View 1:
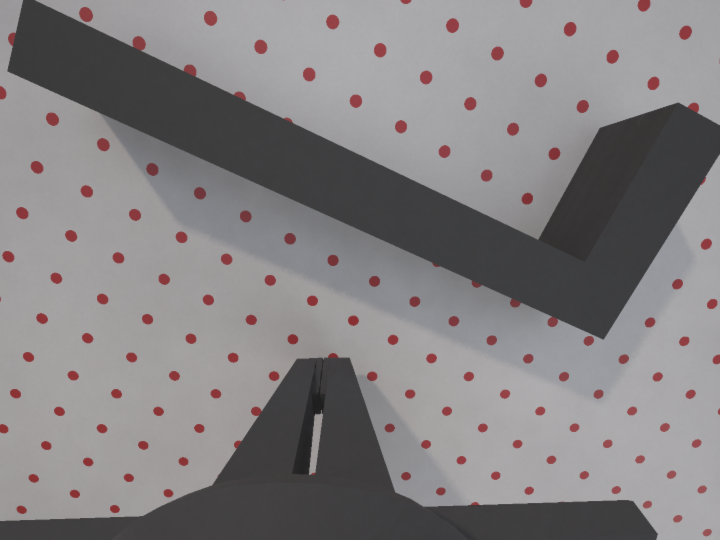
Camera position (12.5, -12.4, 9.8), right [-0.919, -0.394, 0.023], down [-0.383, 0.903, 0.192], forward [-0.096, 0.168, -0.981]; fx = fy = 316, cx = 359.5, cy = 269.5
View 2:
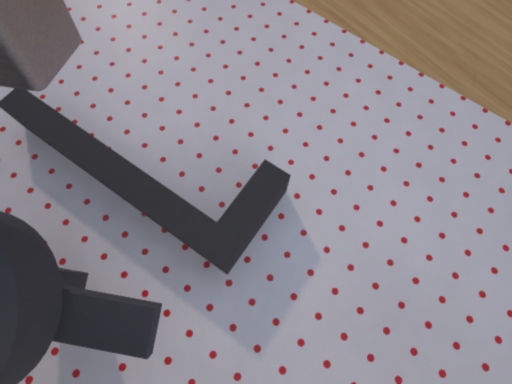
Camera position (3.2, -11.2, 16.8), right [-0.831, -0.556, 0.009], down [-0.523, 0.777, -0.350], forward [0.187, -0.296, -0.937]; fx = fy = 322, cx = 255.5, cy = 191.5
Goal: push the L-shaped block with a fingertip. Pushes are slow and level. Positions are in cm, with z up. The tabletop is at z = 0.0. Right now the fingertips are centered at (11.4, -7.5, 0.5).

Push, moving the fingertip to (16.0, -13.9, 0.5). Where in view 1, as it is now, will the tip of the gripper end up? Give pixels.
(255, 104)

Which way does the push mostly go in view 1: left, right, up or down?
up

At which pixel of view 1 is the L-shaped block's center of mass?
(406, 192)

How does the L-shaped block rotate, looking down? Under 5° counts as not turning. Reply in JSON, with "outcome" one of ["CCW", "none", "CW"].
{"outcome": "CW"}
